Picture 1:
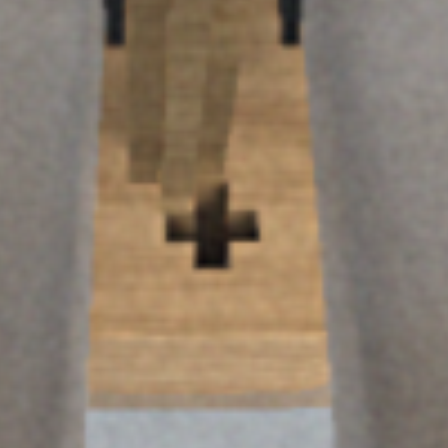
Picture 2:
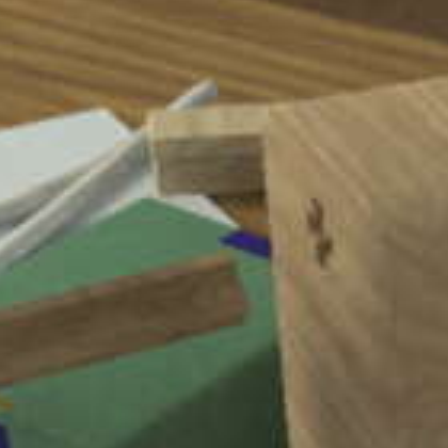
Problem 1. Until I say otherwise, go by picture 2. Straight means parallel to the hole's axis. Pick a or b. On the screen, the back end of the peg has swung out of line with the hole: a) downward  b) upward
a

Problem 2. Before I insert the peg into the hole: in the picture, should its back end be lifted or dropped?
Lifted

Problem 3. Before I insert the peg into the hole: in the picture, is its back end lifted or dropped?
Dropped

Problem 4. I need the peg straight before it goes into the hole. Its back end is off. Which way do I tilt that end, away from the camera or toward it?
Toward the camera.

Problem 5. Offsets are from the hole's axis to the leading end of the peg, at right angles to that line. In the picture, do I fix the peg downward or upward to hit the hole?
Fix it upward in the picture.

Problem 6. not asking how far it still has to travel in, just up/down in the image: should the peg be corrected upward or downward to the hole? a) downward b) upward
b

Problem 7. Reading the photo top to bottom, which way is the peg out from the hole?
Toward the bottom

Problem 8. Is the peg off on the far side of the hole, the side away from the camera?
No

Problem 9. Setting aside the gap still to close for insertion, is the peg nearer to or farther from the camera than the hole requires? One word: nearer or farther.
nearer
